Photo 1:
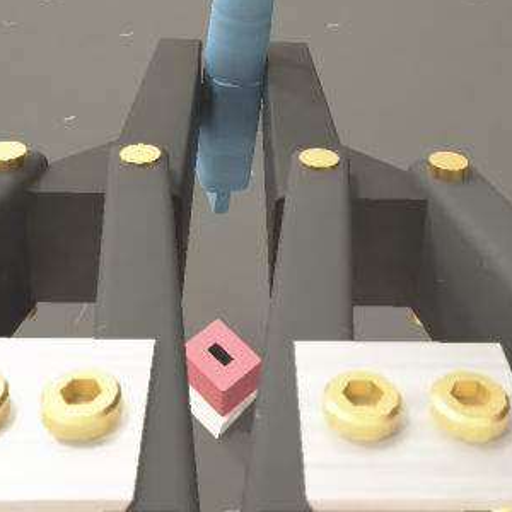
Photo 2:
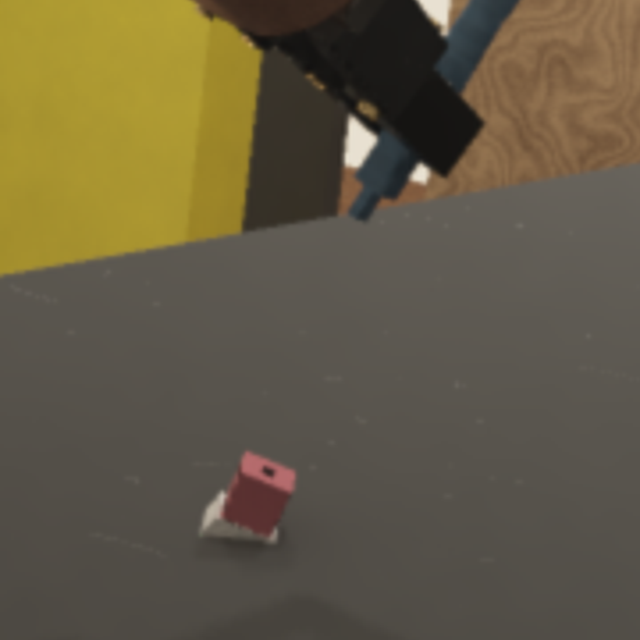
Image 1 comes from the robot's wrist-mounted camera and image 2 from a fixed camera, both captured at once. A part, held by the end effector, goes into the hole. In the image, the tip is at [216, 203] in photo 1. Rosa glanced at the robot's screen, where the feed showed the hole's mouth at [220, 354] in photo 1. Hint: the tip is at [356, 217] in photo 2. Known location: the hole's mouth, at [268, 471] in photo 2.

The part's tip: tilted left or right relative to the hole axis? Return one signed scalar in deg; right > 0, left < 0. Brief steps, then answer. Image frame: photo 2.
Tip at [356, 217]
50 mm back along its center line: [482, 17]
If it were straight, that would be at [454, 2]
The difference has a component of 32.3 px right
At about 4.8 px/mm, that's 32.3 / 4.8 = 6.7 mm
Its rear end leans asin(6.7 / 50) = 8° that way, so its tip points left
=> -8
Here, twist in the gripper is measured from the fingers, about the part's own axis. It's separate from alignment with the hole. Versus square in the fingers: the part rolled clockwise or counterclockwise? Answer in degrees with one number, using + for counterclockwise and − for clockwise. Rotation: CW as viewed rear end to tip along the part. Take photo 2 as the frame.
15
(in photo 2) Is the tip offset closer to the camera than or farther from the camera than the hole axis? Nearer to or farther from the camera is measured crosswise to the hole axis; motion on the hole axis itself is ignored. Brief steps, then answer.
Photo 2: tip at [356, 217], hole at [268, 471]
Photo 1: tip at [216, 203], hole at [220, 354]
Let g be the gap along the axis, d the offset away from photo 2's camera, and s the offset to the right in photo 2
s ≈ -5.4 mm
In photo 2 it looks 55.7 mm out along the axis: 0.96 g + 0.29 d = 55.7
In photo 1 it looks -1.1 mm across the axis (right is positive): -0.63 d + 0.78 s = -1.1
Solving: g = 59.5 mm, d = -4.9 mm
=> closer
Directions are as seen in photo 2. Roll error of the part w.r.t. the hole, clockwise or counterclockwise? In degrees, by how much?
29° clockwise
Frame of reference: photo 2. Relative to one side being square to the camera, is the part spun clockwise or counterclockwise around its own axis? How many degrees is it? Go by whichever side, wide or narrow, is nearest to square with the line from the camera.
Unclear from this view: somewhere between 43° clockwise and 18° counterclockwise. I'd look again from closer, or from another side.
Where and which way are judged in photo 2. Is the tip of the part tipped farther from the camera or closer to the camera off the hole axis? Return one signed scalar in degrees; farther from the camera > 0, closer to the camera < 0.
-2
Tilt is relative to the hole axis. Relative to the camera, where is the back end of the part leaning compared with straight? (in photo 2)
Away from the camera
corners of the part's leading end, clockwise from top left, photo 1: [206, 193], [220, 191], [227, 213], [213, 215]
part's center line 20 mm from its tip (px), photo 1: [228, 114]
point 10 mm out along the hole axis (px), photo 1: [220, 329]
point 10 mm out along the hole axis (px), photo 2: [287, 430]
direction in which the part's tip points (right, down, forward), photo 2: [-0.53, 0.84, 0.09]
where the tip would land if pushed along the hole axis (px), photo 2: [243, 467]
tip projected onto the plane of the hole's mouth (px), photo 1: [214, 382]
